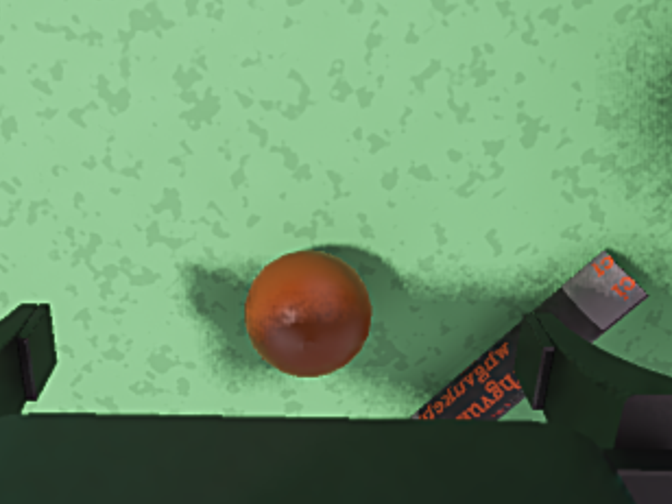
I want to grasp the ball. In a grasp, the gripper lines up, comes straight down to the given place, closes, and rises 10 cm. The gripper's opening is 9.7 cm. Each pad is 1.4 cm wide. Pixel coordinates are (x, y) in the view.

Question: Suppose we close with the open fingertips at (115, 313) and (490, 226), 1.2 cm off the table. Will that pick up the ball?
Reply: Yes.
